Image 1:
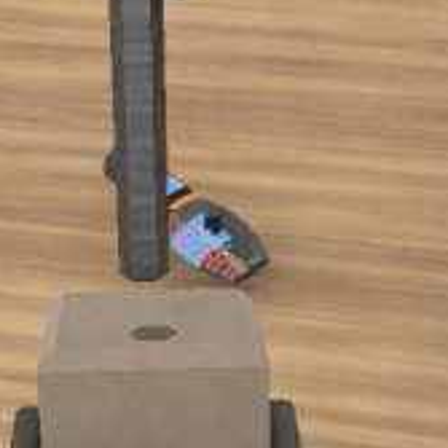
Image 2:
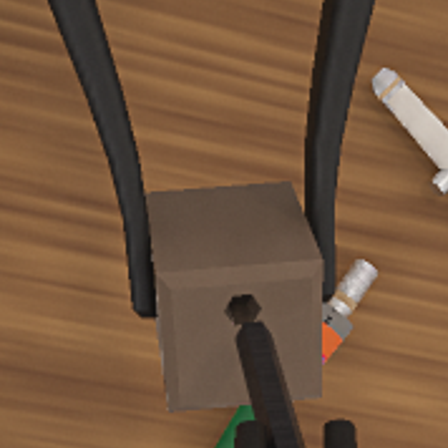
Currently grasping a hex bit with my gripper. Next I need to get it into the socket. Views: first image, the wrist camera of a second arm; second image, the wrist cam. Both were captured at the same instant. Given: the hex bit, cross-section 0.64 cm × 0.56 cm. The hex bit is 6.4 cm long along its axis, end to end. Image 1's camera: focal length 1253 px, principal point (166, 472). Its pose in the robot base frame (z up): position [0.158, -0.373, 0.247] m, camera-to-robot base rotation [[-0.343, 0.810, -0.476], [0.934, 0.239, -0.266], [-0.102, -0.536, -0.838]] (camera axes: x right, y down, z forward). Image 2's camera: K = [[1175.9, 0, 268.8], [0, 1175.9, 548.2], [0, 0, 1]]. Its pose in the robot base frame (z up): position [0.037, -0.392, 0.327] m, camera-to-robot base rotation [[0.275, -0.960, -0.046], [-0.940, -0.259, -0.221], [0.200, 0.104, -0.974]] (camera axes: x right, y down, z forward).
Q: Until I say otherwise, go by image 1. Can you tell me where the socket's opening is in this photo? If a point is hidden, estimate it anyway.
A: (152, 333)

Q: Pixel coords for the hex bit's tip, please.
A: (144, 275)

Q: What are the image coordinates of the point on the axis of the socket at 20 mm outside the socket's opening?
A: (148, 178)

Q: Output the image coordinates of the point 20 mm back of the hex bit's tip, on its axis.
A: (139, 115)

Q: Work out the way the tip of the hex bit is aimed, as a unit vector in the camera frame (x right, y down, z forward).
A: [0.02, 0.90, 0.43]

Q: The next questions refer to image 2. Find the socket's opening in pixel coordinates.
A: (242, 310)

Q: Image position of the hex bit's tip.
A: (253, 335)

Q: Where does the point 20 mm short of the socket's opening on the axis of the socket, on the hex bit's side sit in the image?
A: (258, 366)

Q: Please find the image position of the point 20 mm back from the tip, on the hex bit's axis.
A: (269, 395)

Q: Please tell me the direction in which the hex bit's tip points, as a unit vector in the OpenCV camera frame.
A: [-0.14, -0.62, 0.77]

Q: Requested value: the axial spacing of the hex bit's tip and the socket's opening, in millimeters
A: 7

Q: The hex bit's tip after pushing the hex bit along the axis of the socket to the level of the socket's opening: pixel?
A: (247, 315)

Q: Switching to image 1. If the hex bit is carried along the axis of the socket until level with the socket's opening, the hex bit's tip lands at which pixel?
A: (146, 330)

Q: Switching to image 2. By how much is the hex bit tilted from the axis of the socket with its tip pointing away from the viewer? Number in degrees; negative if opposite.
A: 0

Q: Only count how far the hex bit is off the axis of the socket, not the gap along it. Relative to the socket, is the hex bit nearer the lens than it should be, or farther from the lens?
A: Farther

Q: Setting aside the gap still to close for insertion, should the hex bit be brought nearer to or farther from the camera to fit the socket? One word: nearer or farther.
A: nearer
